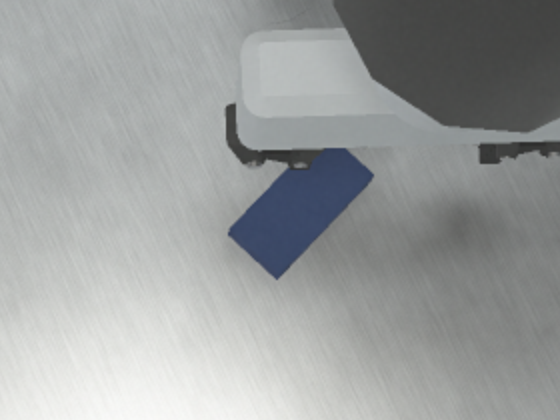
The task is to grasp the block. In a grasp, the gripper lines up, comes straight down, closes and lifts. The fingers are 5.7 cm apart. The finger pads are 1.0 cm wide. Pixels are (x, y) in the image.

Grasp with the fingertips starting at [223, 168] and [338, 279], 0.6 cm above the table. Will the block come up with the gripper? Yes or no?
Yes
